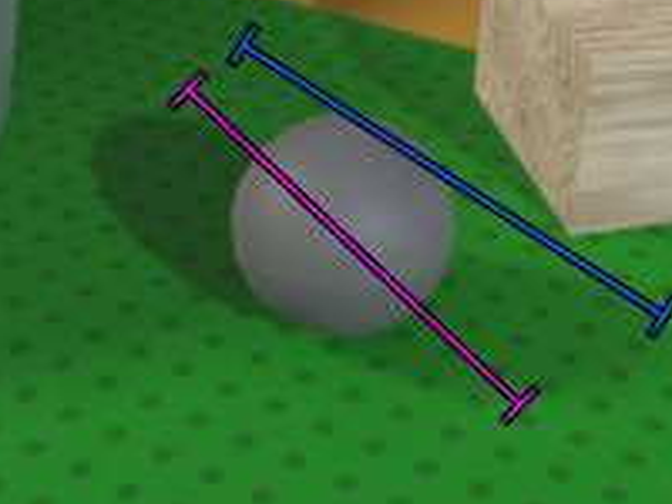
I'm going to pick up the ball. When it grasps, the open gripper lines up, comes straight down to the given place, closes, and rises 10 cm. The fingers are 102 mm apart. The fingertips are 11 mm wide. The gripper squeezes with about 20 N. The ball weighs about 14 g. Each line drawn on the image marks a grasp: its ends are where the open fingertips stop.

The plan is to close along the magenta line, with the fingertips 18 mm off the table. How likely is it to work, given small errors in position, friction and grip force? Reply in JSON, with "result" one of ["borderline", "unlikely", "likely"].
{"result": "likely"}
